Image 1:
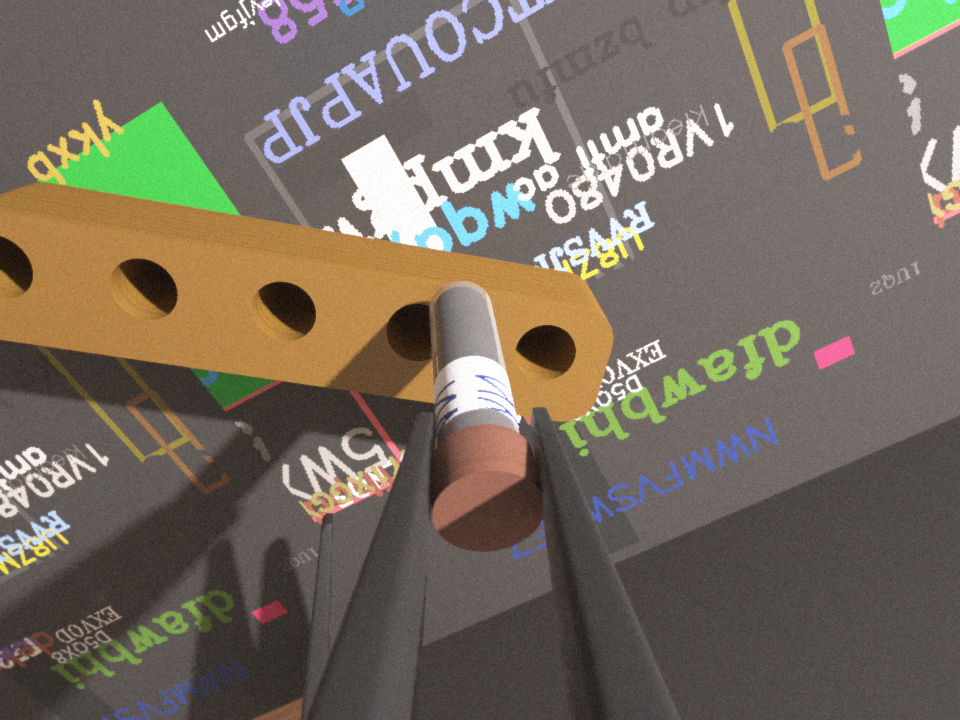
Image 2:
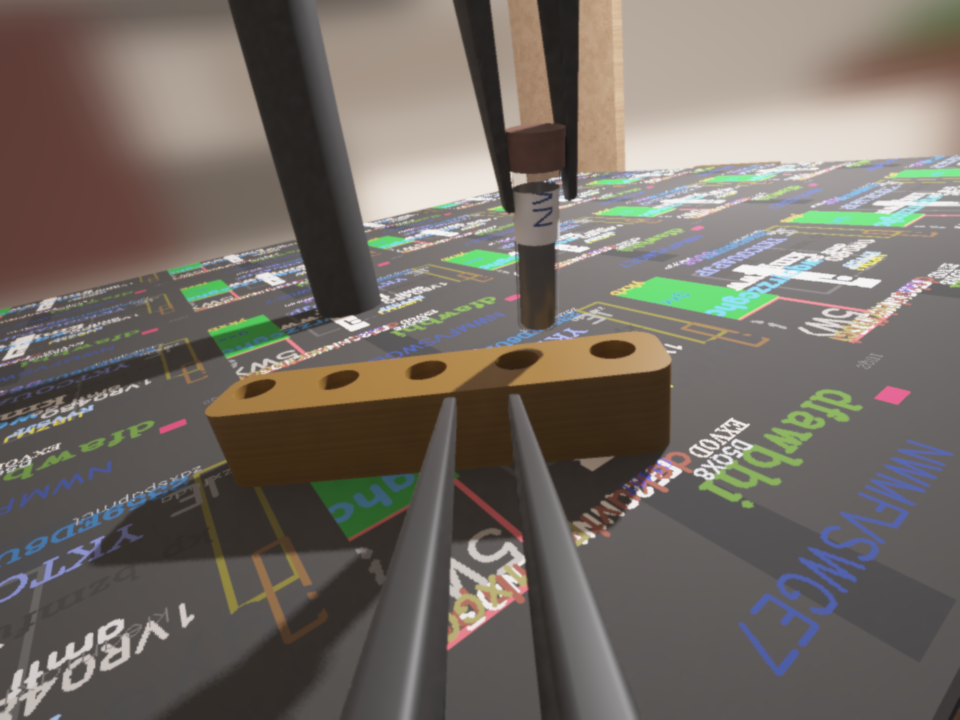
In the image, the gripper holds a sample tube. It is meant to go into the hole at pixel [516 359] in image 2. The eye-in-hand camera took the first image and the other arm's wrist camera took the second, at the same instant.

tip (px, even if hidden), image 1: (460, 307)
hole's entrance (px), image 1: (417, 332)
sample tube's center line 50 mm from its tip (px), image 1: (474, 409)
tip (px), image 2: (537, 324)
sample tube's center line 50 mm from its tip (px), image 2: (536, 217)
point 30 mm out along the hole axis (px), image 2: (508, 296)
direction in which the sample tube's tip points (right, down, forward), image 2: [0.08, 0.84, 0.54]
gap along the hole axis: 10.1 mm
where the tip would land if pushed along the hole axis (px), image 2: (540, 344)
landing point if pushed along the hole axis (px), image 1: (459, 295)

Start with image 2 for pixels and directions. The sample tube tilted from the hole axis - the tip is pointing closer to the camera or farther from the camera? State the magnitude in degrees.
farther, 8°

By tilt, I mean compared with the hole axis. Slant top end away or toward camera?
away

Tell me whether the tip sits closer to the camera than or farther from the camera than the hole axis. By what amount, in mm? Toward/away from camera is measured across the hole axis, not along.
farther, 14.4 mm

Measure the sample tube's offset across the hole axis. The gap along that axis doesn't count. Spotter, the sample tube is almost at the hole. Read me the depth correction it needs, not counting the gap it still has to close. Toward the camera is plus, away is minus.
+14.4 mm

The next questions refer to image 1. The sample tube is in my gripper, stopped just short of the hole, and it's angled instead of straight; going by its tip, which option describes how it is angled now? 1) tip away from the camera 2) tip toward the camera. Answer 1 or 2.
2

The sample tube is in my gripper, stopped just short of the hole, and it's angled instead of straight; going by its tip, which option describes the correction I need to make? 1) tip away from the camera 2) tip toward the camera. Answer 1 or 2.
1

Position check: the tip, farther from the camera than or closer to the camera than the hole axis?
closer

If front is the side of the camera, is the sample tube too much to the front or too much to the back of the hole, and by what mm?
Too much to the front, 13.2 mm.
